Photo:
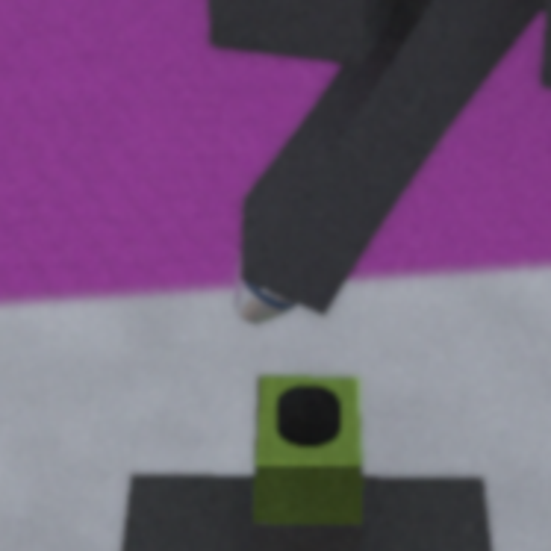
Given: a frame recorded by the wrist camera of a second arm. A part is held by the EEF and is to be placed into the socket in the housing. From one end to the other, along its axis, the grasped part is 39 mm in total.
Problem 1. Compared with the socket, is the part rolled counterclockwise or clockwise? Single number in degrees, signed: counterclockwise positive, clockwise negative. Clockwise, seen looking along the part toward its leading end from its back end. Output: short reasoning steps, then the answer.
Across its leading end, its midline runs from (232, 297) to (263, 311)
Matched to the socket, that would run from (232, 297) to (263, 312)
So it's rolled about 2° counterclockwise
So: 2
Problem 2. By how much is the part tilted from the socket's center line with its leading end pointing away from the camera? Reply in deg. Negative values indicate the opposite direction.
3
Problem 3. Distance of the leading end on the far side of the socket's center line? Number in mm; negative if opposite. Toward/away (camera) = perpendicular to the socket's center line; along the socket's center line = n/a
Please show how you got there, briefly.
Leading end at (248, 304), socket at (308, 415)
Gap along the axis ≈ 11.7 mm
Pushed straight in, it lands at (249, 425)
Its miss has a component of 10.5 px toward the camera
Scale that way ≈ 7.41 px/mm
Offset = 10.5 / 7.41 = 1.4 mm
So: -1.4
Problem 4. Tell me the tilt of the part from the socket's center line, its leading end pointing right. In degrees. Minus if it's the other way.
-30
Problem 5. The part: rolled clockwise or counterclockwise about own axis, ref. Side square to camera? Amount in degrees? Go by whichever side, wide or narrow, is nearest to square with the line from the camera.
counterclockwise, 20°
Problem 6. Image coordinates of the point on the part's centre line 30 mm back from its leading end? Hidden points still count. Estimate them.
(454, 9)
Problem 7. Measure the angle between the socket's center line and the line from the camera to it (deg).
53°
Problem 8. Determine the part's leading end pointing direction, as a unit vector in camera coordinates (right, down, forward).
[-0.50, 0.75, 0.43]
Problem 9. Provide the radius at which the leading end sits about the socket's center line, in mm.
5.1 mm
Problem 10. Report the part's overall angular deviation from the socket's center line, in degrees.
30°
